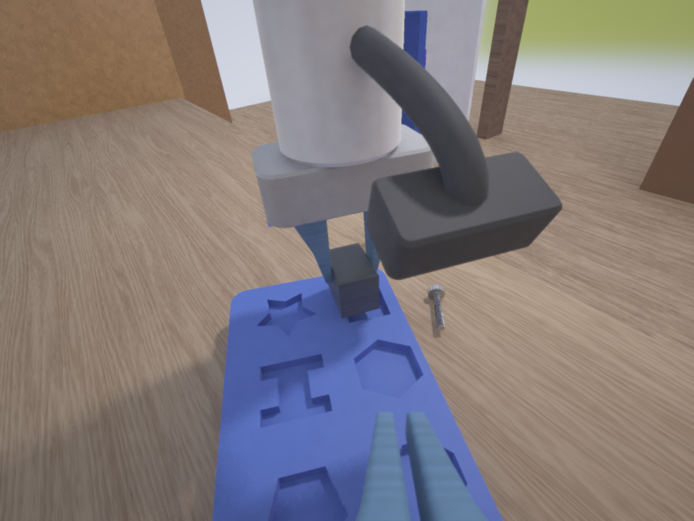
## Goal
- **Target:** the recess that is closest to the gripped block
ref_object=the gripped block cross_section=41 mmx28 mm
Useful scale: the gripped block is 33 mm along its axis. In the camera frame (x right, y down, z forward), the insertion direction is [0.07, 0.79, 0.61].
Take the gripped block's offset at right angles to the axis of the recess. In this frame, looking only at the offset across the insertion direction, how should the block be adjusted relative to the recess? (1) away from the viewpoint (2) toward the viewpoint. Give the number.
1
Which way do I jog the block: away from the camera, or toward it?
away
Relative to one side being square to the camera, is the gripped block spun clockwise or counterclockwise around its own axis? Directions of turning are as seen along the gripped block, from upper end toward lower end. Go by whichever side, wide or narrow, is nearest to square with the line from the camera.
counterclockwise
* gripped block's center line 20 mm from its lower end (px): (350, 275)
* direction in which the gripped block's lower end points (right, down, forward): [0.07, 0.79, 0.61]
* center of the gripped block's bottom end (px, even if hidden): (352, 295)
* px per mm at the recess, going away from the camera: 0.9
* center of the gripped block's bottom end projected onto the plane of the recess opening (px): (352, 300)
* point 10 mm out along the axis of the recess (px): (362, 288)
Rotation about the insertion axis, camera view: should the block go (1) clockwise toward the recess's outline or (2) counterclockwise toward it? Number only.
1
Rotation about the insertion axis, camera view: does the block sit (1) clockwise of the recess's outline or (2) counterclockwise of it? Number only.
2
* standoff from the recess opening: 5 mm
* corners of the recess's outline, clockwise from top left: (337, 283), (374, 276), (390, 314), (349, 322)
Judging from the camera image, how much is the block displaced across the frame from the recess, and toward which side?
8 mm toward the left
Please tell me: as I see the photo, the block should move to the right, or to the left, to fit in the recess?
To the right
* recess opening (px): (362, 297)
